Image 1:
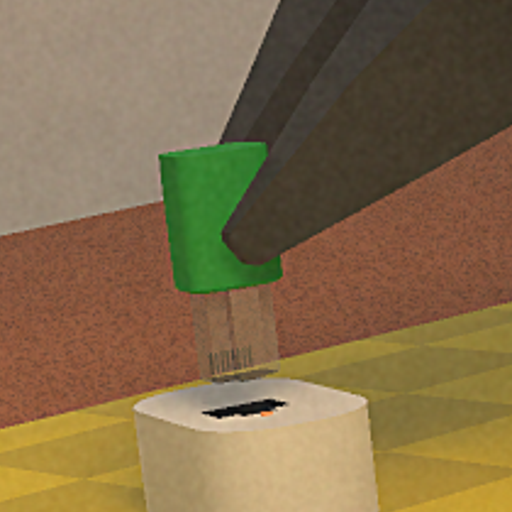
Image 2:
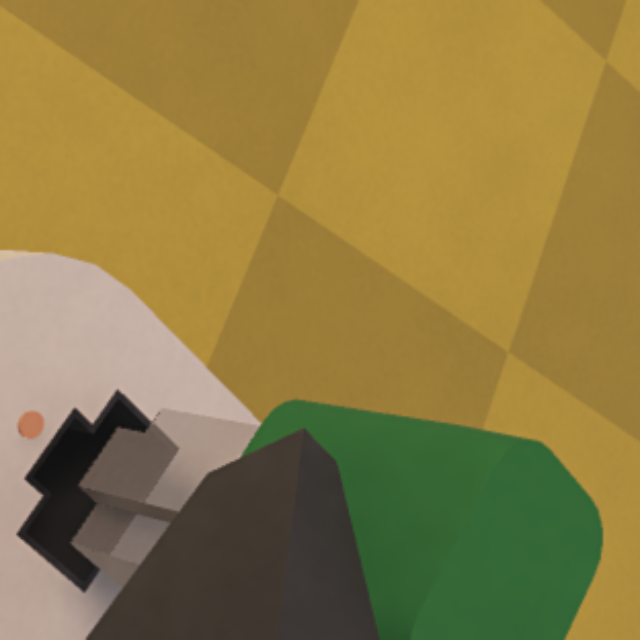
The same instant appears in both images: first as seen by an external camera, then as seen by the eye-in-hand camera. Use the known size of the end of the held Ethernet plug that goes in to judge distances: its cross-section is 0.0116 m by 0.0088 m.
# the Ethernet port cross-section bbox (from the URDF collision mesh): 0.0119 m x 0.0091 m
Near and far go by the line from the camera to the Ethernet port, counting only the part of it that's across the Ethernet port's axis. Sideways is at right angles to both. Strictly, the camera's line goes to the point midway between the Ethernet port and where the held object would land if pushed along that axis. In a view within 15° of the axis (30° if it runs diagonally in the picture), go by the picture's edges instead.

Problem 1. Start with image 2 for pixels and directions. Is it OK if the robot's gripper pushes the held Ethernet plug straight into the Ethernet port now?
Yes. It's lined up and straight, so guide it straight in.
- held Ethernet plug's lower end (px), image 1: (240, 376)
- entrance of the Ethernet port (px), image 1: (245, 408)
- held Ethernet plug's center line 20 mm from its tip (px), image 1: (225, 254)
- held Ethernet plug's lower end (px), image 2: (142, 499)
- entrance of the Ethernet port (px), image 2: (101, 489)
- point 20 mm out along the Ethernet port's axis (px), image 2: (267, 531)
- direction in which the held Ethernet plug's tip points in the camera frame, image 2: [-0.71, 0.05, 0.70]
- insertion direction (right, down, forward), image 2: [-0.71, 0.05, 0.70]
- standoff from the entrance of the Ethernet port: 5 mm
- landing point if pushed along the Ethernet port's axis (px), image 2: (101, 488)
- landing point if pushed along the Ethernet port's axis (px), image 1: (244, 408)
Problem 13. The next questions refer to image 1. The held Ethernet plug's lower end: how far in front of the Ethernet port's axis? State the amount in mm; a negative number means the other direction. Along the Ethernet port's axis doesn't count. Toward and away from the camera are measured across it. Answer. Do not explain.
0
